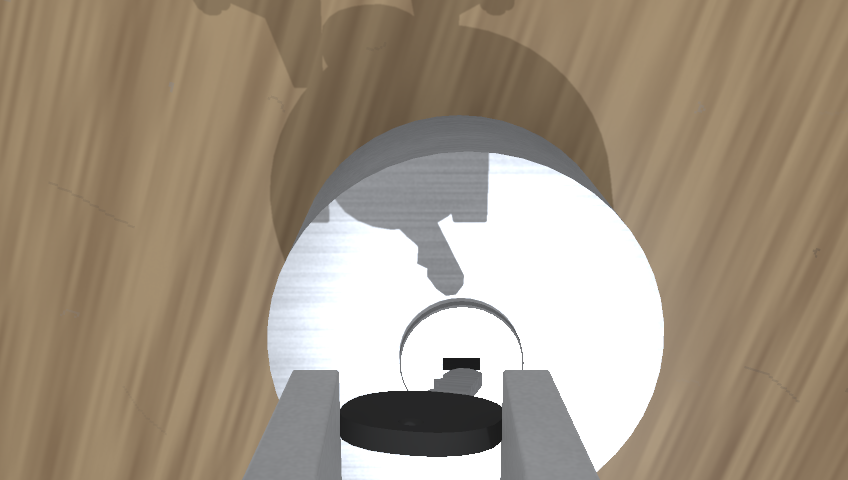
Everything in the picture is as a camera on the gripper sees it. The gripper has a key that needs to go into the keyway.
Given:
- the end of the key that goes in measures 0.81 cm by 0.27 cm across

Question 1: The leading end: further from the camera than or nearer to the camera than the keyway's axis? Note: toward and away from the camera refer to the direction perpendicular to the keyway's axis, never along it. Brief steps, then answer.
Leading end at x=465, y=374, keyway at x=461, y=364
Gap along the axis ≈ 19.4 mm
Pushed straight in, it lands at x=461, y=337
Its miss has a component of 26.5 px nearer to the camera
Scale that way ≈ 4.12 px/mm
Offset = 26.5 / 4.12 = 6.4 mm
So: nearer
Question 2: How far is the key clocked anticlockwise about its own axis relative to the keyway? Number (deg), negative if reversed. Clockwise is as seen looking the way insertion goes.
0
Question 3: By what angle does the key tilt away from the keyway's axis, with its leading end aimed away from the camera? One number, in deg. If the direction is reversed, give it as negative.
+15
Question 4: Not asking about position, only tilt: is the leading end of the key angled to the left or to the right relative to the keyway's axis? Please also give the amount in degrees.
12° right
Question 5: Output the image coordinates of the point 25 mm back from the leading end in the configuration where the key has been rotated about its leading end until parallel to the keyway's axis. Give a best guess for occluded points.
x=471, y=435
